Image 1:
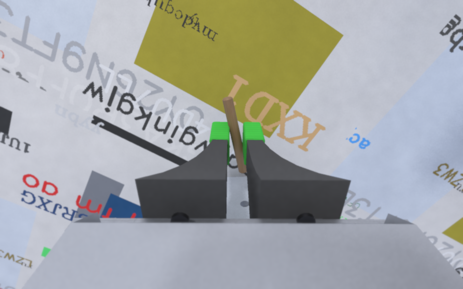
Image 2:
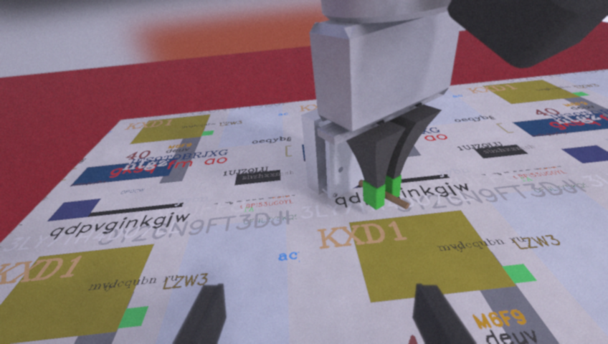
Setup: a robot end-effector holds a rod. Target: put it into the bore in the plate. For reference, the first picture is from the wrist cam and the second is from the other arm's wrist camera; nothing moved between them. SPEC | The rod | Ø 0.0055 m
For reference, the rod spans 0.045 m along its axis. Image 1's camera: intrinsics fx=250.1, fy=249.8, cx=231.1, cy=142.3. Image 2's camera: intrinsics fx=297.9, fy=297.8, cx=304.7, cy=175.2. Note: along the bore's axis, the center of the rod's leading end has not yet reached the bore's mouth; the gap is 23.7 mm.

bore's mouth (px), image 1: (244, 203)
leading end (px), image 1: (243, 171)
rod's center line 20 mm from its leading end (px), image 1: (236, 140)
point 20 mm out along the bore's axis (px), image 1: (243, 177)
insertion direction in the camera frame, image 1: [0.06, 0.89, 0.44]
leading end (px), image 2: (359, 182)
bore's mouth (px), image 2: (340, 169)
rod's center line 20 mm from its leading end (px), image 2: (380, 192)
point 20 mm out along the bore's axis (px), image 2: (356, 179)
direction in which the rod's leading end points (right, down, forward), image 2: [-0.72, -0.41, 0.56]
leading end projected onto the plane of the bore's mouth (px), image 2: (340, 170)
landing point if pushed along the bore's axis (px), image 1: (244, 203)
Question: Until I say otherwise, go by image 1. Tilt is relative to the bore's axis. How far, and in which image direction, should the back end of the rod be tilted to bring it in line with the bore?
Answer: 8.9° to the right
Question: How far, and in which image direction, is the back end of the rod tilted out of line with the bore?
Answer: 8.9° to the left
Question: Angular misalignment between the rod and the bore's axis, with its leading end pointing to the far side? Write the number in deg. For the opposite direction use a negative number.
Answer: -3.3
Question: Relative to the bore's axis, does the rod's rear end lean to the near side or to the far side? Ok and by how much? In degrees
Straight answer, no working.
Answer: far side, 3.3°
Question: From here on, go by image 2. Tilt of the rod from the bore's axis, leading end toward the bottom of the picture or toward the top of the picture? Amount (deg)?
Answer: down, 4.3°
